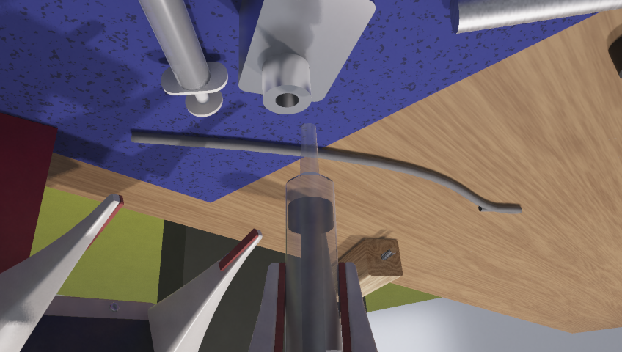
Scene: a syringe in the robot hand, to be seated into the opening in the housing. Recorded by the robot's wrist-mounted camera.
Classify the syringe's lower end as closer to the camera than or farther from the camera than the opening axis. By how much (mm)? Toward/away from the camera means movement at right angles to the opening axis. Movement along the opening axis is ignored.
0 mm
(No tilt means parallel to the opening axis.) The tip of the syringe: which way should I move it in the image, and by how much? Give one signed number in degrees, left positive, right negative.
2.3°
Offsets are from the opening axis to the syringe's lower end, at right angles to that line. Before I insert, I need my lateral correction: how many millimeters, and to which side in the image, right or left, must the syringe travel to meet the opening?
6 mm, left
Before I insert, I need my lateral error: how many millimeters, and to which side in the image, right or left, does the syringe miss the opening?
6 mm, right
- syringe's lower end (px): (308, 127)
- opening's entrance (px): (287, 100)
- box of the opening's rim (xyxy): [275, 93, 299, 107]
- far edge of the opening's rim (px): (287, 107)
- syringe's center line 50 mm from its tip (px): (312, 298)
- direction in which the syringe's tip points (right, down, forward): [-0.02, -0.89, 0.46]
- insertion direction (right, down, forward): [-0.06, -0.89, 0.45]
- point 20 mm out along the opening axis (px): (289, 157)
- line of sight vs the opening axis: 53.8 degrees
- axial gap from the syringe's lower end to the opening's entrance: 10 mm
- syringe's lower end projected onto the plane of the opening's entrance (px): (306, 98)
